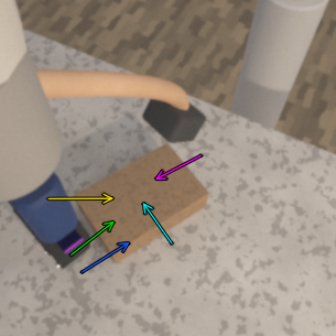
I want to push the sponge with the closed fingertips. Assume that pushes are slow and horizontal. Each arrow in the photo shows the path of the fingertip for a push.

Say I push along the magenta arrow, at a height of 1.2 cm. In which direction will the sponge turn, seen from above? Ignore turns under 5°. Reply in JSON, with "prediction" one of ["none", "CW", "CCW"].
{"prediction": "CCW"}
